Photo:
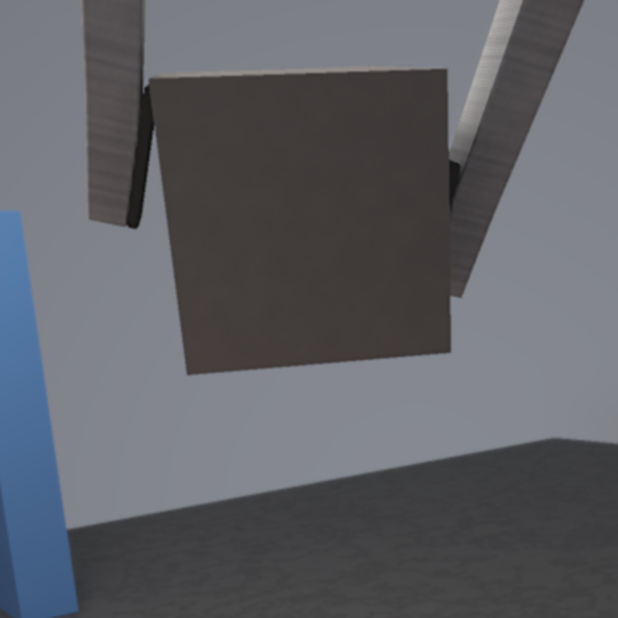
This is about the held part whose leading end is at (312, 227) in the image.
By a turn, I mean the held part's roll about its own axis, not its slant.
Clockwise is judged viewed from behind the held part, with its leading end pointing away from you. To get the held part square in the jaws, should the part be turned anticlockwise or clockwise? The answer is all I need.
anticlockwise
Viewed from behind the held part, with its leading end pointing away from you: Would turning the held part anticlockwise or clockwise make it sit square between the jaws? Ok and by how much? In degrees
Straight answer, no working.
16 degrees anticlockwise
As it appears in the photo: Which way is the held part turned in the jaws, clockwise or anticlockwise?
anticlockwise
